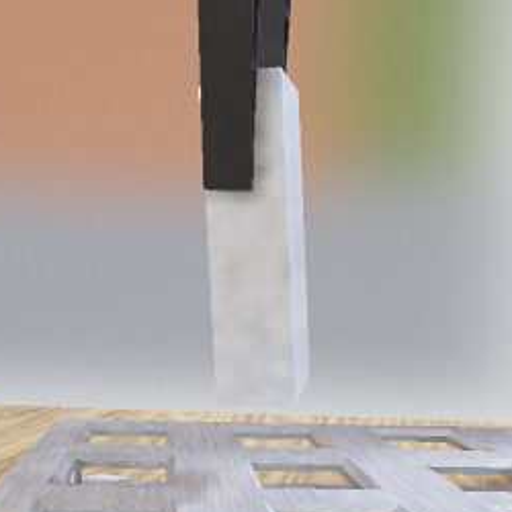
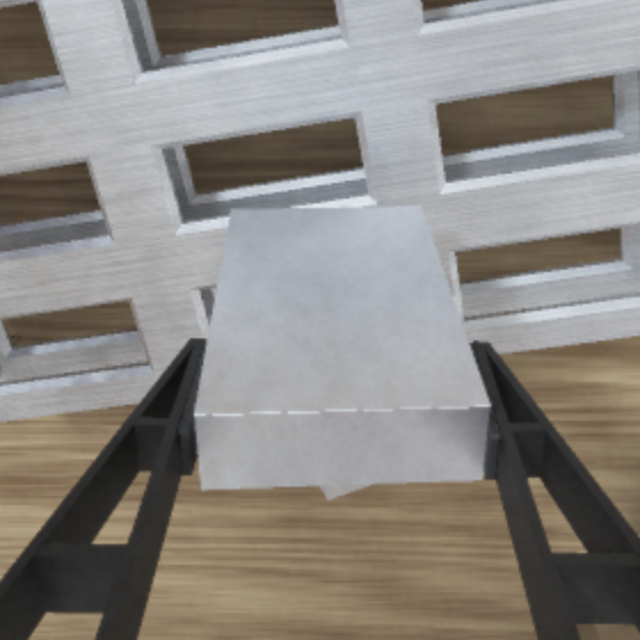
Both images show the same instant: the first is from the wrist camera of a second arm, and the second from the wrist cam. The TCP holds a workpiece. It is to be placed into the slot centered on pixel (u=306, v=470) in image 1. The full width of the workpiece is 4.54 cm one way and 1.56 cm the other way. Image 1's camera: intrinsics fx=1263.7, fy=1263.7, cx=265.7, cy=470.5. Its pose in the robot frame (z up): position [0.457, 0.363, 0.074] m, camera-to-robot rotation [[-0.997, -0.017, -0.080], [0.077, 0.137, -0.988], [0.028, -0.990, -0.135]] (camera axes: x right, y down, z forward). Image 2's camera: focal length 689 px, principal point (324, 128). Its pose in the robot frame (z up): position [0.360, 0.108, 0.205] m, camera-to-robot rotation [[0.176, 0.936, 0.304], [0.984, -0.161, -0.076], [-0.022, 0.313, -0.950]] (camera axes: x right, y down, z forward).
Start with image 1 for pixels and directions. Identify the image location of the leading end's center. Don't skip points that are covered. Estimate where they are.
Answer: (267, 391)
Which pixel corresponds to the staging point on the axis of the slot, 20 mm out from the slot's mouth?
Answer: (309, 383)
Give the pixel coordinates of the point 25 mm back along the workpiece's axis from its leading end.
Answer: (261, 274)
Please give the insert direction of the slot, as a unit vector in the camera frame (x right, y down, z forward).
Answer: [-0.03, 0.99, 0.14]
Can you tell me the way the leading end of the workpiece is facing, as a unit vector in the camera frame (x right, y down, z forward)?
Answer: [0.05, 0.98, 0.19]
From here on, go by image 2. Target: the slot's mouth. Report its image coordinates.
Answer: (265, 175)
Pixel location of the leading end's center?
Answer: (326, 235)
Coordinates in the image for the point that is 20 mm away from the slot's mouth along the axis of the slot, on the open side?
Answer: (256, 206)
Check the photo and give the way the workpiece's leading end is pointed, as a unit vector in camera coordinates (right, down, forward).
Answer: [-0.04, -0.38, 0.93]
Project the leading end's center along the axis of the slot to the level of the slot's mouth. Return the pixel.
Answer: (327, 203)
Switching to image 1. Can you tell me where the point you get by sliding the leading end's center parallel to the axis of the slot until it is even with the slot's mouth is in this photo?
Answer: (264, 479)
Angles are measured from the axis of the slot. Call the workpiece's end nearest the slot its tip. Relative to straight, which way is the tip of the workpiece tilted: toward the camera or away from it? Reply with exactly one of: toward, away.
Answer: away
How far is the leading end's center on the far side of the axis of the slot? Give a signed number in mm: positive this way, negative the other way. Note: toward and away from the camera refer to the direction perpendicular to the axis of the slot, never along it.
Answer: -16.0
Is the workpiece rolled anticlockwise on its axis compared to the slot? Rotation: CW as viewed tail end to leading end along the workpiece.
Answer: no
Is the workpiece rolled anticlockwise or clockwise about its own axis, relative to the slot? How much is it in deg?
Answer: 10 degrees clockwise
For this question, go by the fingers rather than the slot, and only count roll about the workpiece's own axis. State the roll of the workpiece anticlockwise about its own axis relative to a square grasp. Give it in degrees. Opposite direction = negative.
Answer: 0
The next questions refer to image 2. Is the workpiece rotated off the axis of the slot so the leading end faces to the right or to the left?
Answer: left
